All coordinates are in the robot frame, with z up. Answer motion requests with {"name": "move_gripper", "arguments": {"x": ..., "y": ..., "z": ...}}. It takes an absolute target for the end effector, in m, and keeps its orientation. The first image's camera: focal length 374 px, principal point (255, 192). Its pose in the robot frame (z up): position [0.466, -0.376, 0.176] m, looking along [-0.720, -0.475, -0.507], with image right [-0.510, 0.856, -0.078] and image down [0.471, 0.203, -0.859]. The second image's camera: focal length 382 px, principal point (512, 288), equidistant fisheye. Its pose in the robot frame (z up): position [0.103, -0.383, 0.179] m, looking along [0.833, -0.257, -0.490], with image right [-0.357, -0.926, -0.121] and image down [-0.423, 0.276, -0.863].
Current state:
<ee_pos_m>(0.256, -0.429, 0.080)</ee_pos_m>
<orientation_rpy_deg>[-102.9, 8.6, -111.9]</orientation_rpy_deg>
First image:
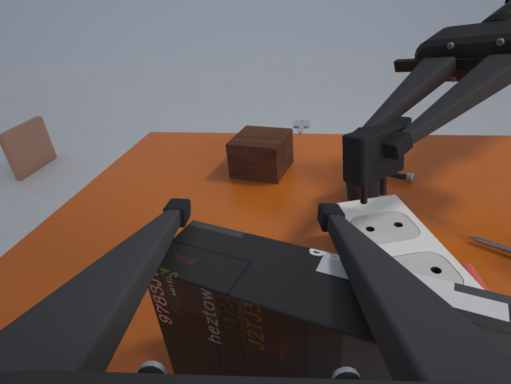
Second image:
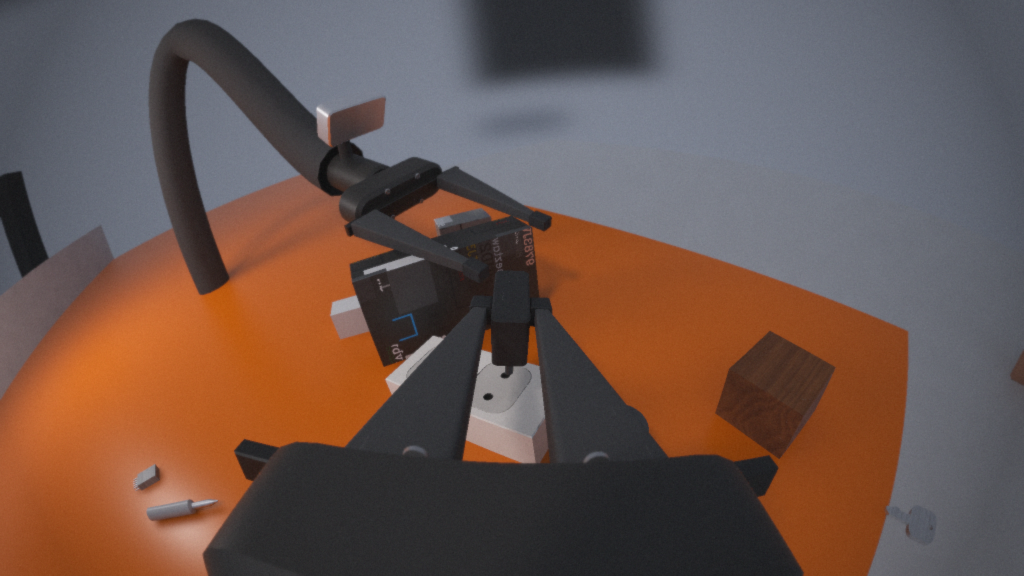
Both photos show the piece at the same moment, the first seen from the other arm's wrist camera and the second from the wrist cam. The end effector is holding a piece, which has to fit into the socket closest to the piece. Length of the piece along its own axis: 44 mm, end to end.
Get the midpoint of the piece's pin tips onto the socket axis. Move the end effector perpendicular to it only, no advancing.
{"name": "move_gripper", "arguments": {"x": 0.258, "y": -0.420, "z": 0.080}}
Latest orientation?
[-102.9, 8.6, -111.9]
